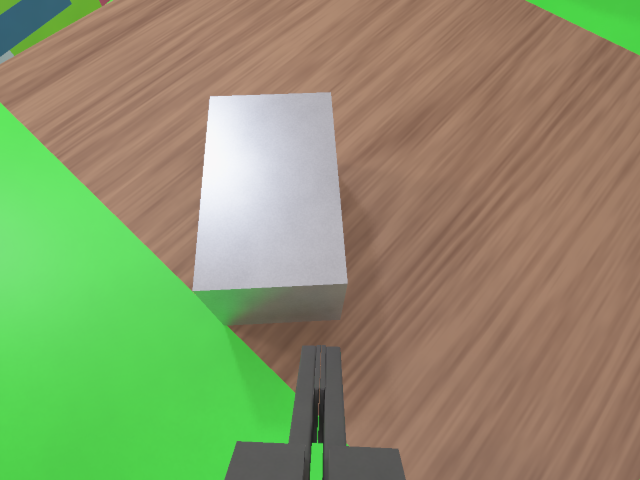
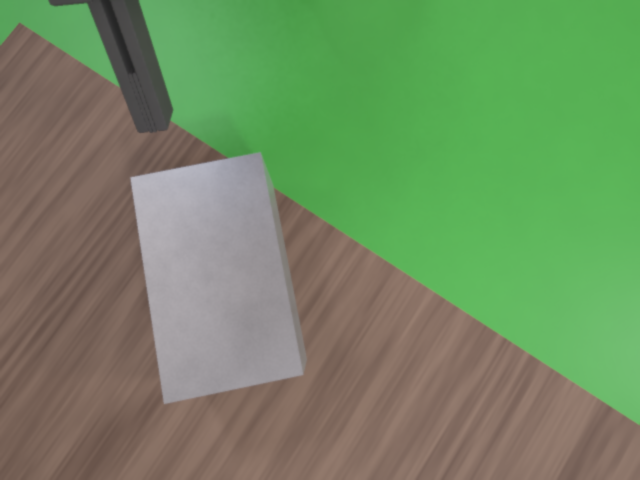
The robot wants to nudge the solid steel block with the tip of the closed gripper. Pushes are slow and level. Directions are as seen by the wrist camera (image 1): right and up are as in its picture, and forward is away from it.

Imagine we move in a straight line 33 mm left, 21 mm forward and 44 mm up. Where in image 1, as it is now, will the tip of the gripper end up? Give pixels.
(245, 251)

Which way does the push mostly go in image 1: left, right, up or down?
up

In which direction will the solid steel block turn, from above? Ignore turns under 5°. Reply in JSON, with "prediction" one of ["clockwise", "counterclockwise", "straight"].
{"prediction": "clockwise"}

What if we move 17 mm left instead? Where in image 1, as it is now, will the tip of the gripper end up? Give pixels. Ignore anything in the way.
(275, 368)

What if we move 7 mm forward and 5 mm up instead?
(320, 349)

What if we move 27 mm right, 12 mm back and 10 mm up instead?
(398, 350)

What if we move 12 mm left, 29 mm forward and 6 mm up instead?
(293, 335)

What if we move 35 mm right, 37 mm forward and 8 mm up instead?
(393, 325)

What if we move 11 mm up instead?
(321, 338)

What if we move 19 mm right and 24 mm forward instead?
(362, 350)
